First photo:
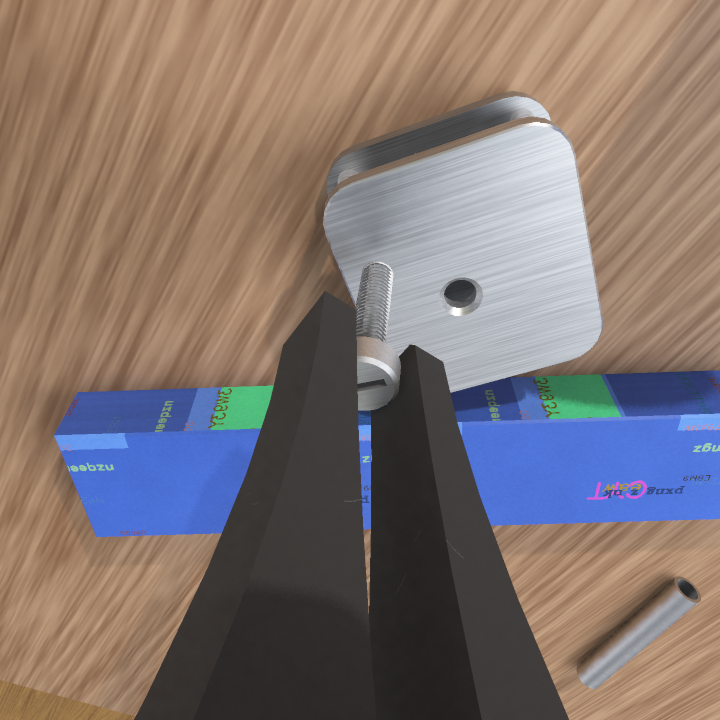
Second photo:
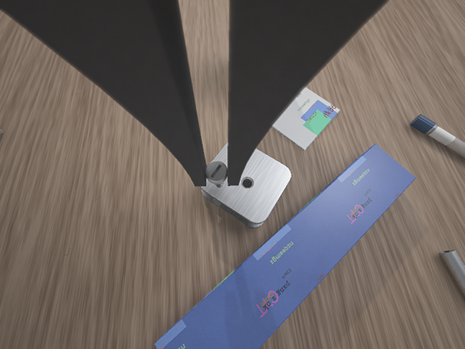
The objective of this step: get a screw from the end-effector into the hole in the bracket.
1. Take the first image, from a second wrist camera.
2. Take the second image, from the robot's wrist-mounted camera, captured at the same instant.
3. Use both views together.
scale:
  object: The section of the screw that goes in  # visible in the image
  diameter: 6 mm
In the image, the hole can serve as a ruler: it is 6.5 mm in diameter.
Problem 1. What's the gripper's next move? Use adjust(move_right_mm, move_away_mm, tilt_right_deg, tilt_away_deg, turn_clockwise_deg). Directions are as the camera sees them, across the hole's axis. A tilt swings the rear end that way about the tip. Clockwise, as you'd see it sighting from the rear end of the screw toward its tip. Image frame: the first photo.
adjust(14.9, 11.7, 7, -5, 0)
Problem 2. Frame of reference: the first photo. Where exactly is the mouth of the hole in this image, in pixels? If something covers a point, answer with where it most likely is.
(460, 297)
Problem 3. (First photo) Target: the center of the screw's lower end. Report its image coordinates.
(377, 274)
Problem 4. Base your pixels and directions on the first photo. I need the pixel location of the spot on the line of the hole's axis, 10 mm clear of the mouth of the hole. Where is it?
(467, 324)
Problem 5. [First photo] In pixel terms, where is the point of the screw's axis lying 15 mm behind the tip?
(370, 325)
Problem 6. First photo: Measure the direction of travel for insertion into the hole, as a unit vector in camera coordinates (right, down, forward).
[0.00, -0.58, 0.81]
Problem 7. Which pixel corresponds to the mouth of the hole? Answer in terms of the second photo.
(247, 182)
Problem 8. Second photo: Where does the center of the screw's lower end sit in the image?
(219, 183)
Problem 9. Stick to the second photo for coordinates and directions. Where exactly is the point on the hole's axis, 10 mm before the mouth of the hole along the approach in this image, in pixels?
(249, 177)
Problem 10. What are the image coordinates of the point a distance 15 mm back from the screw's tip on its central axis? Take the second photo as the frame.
(217, 177)
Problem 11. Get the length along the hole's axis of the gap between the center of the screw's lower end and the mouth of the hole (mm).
6.7
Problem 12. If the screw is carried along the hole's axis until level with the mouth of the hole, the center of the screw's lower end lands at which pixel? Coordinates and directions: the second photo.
(219, 186)
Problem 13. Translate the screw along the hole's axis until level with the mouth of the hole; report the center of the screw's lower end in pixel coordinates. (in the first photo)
(377, 257)
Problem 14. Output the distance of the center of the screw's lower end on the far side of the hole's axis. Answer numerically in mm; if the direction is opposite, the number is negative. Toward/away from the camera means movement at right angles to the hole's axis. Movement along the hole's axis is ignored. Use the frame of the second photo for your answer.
-4.8
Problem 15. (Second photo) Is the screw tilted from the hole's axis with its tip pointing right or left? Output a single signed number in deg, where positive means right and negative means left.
0
